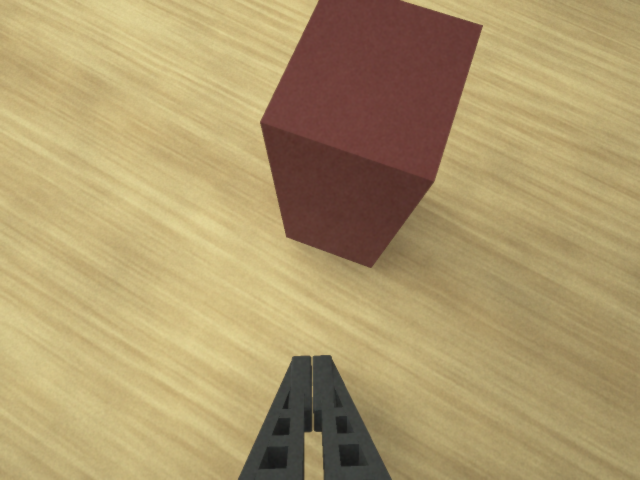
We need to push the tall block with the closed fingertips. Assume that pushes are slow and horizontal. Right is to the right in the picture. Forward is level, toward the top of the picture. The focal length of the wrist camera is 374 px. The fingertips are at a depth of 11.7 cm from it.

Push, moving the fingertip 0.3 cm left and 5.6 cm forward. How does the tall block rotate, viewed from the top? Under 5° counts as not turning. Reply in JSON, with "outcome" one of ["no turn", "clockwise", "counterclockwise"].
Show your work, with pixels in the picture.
The push goes from (312, 365) to (303, 199).
In the picture, it goes mostly up.
The center of mass is at (355, 162). Projected to the push's height, it's at (346, 199).
The push's line passes left of the center of mass.
Pushing up, left of the center of mass, turns it clockwise.
Answer: {"outcome": "clockwise"}
